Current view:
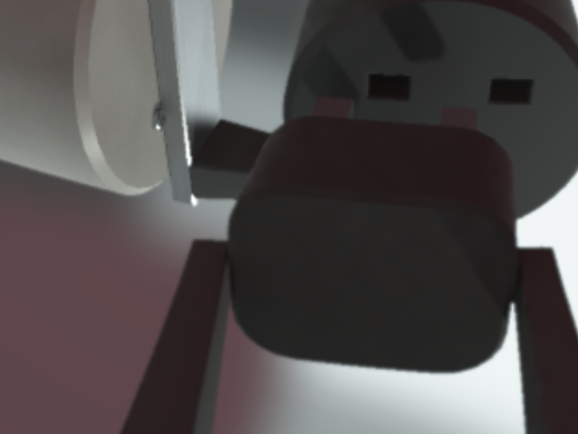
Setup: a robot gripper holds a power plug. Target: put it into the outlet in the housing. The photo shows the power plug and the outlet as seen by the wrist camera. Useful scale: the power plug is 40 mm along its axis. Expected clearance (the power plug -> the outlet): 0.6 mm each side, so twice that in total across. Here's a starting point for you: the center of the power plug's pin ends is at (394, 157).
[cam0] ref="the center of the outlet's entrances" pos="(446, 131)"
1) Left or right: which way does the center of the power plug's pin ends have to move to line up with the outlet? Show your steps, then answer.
Leading end at (394, 157), outlet at (446, 131)
Gap along the axis ≈ 5.0 mm
Pushed straight in, it lands at (396, 140)
Its miss has a component of 49.8 px left
Scale that way ≈ 5.37 px/mm
Offset = 49.8 / 5.37 = 9.3 mm
Final answer: Right
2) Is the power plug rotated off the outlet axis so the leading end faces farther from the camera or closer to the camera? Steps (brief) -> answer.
If it were straight, the power plug would be seen about 39° from end-on
It's seen about 30° from end-on
Its tail end leans 39 - 30 = 9° closer to the camera, so its leading end points farther from the camera
Final answer: Farther
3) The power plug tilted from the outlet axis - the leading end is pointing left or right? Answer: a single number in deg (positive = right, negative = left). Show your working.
Leading end at (394, 157)
30 mm back along its center line: (376, 251)
If it were straight, that would be at (386, 274)
The difference has a component of 10.5 px left
At about 6.52 px/mm, that's 10.5 / 6.52 = 1.6 mm
Its tail end leans asin(1.6 / 30) = 3° that way, so its leading end points right
Final answer: +3
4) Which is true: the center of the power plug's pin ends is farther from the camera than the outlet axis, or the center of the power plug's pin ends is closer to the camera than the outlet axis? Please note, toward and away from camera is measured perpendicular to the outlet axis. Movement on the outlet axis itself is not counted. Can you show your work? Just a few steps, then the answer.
Leading end at (394, 157), outlet at (446, 131)
Gap along the axis ≈ 5.0 mm
Pushed straight in, it lands at (396, 140)
Its miss has a component of 10.8 px farther from the camera
Scale that way ≈ 4.19 px/mm
Offset = 10.8 / 4.19 = 2.6 mm
Final answer: Farther
